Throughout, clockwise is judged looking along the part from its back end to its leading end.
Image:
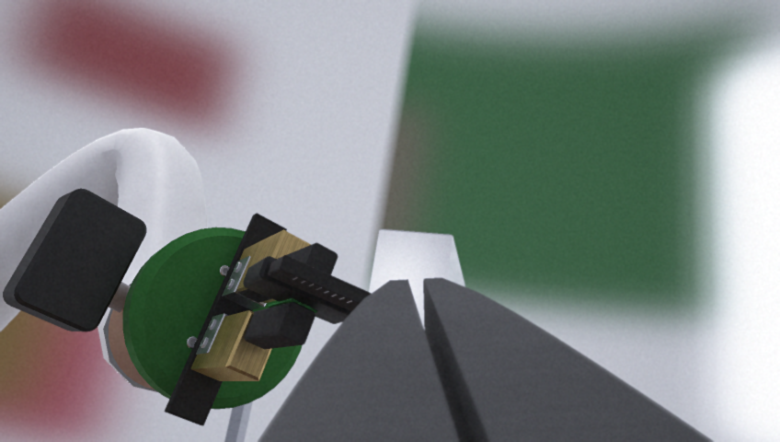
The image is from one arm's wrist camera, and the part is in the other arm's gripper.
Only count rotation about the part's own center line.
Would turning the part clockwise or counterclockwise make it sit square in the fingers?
Counterclockwise
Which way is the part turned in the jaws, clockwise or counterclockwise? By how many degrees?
Clockwise, 3°
